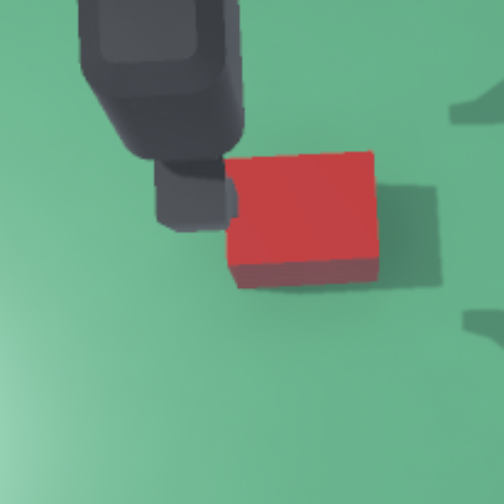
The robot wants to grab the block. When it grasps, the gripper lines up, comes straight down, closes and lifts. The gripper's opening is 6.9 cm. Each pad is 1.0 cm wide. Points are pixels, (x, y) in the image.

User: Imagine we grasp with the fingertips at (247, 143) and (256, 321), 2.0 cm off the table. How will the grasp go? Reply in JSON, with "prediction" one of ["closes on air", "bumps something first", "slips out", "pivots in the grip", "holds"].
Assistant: {"prediction": "holds"}
